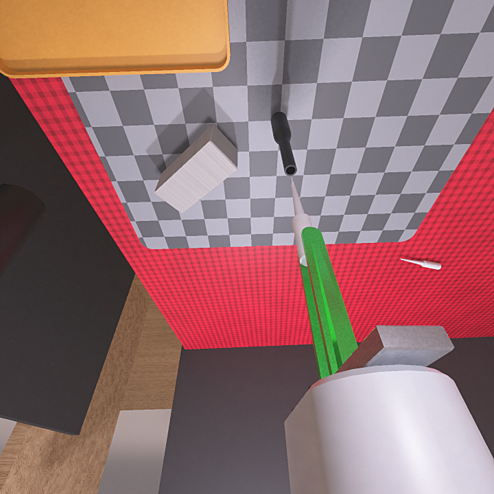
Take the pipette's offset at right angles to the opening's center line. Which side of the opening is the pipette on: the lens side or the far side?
the lens side
